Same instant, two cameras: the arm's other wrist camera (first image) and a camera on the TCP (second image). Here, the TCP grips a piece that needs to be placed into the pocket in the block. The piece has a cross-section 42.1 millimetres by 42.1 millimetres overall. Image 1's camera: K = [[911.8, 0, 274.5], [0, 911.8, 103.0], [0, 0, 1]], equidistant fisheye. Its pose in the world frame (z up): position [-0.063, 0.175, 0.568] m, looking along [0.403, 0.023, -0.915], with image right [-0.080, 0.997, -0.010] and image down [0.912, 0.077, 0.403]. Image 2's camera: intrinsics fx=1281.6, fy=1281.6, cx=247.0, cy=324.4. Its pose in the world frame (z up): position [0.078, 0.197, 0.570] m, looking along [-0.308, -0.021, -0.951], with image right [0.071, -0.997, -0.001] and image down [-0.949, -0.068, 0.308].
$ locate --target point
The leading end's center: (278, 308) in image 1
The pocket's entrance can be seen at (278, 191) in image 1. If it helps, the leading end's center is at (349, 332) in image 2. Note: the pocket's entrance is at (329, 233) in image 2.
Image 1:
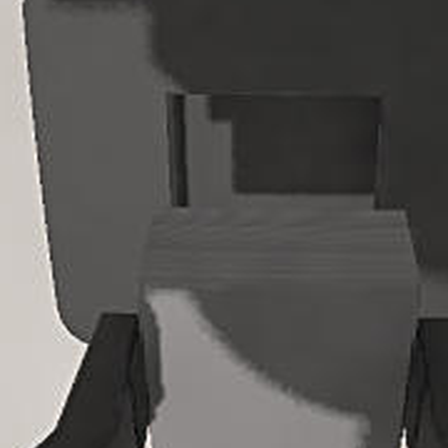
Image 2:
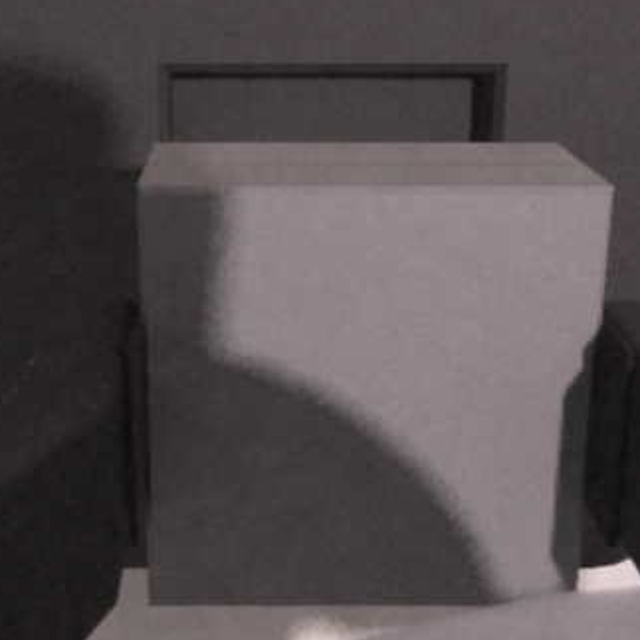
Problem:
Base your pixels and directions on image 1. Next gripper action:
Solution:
It's lined up and straight, so guide it straight in.

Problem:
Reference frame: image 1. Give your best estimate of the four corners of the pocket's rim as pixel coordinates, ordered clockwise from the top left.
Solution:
(172, 96), (386, 99), (373, 276), (180, 274)

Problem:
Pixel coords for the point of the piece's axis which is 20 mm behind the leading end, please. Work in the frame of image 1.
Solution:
(277, 381)

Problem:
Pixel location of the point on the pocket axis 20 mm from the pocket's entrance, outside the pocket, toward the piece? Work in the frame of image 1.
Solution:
(277, 240)

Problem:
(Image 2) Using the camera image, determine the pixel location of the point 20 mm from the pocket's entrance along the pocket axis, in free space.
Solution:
(338, 271)

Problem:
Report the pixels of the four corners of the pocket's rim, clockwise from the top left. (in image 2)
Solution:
(167, 73), (497, 73), (479, 382), (173, 382)

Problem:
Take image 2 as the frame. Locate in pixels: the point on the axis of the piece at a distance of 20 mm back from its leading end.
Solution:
(365, 397)

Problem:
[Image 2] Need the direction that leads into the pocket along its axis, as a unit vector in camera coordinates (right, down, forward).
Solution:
[0.00, -0.31, 0.95]

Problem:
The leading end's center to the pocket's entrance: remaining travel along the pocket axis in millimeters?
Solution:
43.4 mm

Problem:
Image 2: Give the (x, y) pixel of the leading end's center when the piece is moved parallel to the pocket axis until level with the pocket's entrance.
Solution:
(327, 236)

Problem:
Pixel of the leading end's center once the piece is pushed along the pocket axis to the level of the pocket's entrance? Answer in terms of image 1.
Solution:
(279, 190)

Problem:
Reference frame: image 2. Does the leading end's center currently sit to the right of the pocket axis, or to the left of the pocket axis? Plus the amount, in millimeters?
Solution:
Left, 0.3 mm
